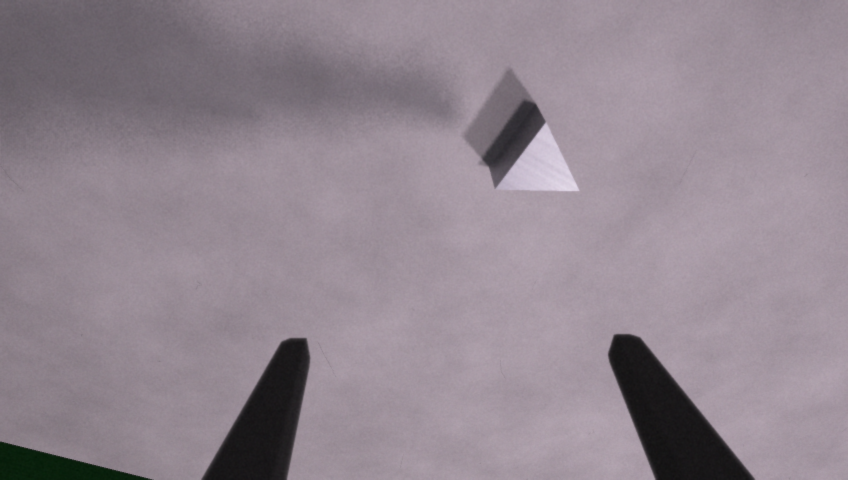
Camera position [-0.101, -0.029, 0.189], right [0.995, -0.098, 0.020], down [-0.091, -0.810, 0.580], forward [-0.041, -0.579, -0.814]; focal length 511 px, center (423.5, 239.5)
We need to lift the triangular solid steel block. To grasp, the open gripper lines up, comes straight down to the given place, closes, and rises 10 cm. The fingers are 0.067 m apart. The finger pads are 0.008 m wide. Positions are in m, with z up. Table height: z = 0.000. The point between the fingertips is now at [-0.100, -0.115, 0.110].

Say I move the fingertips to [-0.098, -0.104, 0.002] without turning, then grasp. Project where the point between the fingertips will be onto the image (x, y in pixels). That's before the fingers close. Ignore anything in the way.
[441, 114]

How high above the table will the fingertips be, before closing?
0.002 m

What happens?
A finger hits the triangular solid steel block on the way in.
